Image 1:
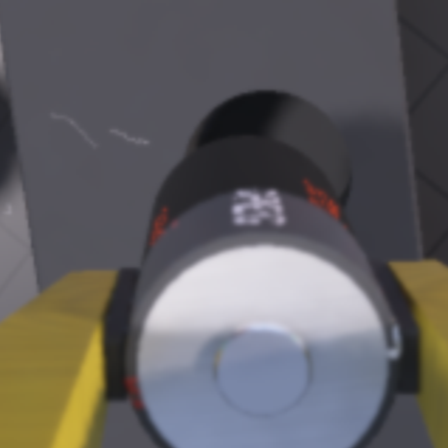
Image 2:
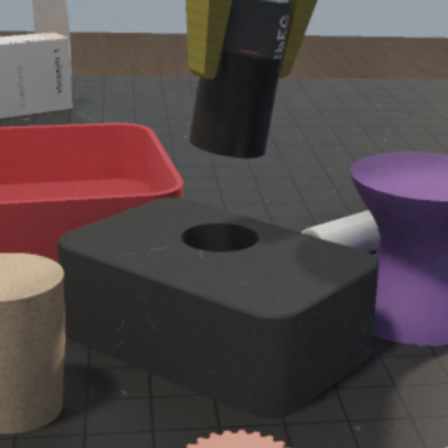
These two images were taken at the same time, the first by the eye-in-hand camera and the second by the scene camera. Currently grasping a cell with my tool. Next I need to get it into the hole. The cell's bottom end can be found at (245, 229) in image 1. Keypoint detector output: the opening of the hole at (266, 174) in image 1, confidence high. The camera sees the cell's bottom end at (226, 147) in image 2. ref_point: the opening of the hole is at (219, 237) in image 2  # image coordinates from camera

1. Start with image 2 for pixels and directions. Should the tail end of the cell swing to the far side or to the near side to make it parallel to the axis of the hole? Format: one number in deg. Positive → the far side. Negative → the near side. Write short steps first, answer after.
If it were straight, the cell would be seen about 74° from end-on
It's seen about 76° from end-on
Its tail end leans 76 - 74 = 2° to the far side, so its tip points to the near side
Answer: -2

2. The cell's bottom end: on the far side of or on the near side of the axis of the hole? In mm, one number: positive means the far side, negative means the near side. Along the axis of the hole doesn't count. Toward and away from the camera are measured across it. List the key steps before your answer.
Tip at (226, 147), hole at (219, 237)
Gap along the axis ≈ 33.2 mm
Pushed straight in, it lands at (225, 239)
Its miss has a component of 2.1 px to the near side
Scale that way ≈ 1.05 px/mm
Offset = 2.1 / 1.05 = 2.0 mm
Answer: -2.0

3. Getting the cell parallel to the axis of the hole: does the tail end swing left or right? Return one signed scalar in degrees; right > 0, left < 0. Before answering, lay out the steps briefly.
Tip at (226, 147)
30 mm back along its center line: (241, 57)
If it were straight, that would be at (227, 56)
The difference has a component of 13.8 px right
At about 3.1 px/mm, that's 13.8 / 3.1 = 4.5 mm
Its tail end leans asin(4.5 / 30) = 9° that way, so its tip points left
Answer: -9
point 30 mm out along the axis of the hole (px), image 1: (247, 204)
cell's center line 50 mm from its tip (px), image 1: (262, 367)
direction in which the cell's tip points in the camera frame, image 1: [0.03, -0.22, 0.97]
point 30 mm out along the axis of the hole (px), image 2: (220, 154)
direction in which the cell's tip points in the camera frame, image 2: [-0.19, 0.90, 0.39]
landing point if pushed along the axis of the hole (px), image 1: (266, 192)

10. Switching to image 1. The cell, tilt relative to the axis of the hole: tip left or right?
left

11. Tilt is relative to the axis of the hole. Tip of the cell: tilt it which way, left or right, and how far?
8° to the right

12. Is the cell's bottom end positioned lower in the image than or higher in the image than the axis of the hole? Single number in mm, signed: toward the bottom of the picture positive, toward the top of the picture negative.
2.9
